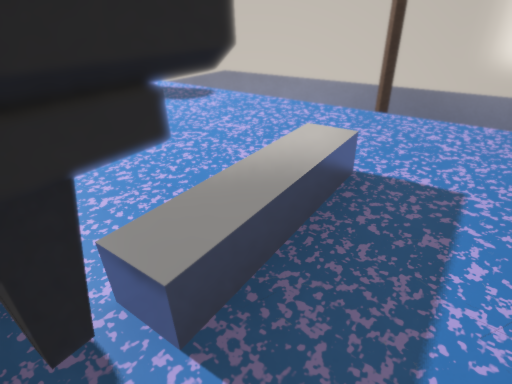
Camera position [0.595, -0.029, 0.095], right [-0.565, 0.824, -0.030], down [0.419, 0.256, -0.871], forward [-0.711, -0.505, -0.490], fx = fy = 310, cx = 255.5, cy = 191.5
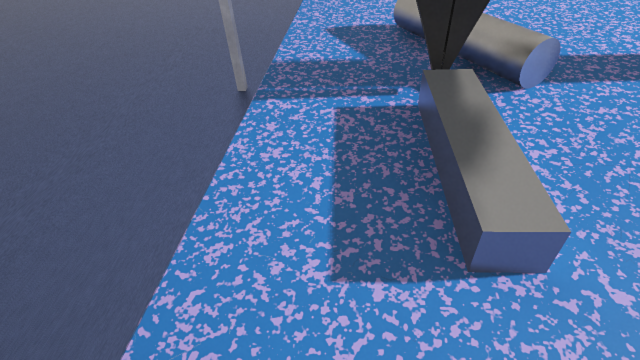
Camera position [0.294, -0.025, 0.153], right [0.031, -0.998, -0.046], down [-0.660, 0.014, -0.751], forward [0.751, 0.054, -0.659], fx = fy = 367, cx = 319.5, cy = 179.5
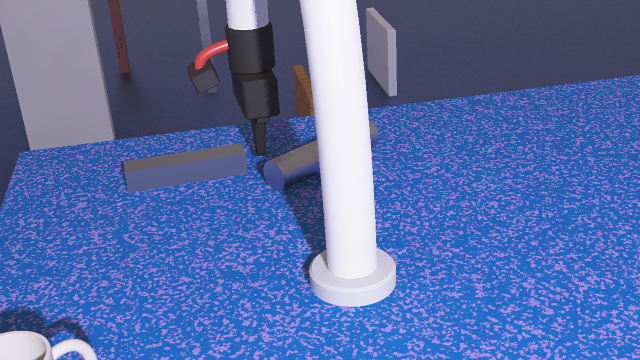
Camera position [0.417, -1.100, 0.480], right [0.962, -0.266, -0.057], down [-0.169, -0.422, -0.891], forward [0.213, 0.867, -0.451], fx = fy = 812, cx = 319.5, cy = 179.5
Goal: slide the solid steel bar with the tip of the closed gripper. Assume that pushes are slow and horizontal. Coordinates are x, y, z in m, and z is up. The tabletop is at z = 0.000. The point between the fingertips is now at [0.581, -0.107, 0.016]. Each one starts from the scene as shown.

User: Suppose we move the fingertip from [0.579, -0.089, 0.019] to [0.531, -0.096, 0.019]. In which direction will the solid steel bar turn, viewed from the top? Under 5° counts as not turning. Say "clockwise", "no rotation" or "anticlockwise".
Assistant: no rotation

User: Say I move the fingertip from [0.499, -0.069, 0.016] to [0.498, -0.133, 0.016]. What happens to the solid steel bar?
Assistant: It slides, and turns clockwise by about 35° (seen from above).

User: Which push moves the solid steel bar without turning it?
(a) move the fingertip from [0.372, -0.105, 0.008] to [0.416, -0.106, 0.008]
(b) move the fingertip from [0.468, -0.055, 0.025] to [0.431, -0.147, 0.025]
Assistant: (a)

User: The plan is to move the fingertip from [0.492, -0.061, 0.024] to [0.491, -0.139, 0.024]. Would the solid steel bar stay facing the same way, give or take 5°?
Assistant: No.

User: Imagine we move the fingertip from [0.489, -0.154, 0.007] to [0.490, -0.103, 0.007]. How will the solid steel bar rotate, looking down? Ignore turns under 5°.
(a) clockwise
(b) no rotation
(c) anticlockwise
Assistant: c

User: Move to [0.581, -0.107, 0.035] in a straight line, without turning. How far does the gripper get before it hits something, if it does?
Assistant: All the way

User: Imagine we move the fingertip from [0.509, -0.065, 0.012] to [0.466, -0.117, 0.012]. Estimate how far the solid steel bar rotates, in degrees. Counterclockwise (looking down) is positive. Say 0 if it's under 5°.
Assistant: 0

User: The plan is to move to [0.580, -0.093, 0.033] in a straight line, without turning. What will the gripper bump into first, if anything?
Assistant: Nothing

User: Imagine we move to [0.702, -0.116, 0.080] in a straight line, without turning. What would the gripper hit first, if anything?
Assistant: Nothing
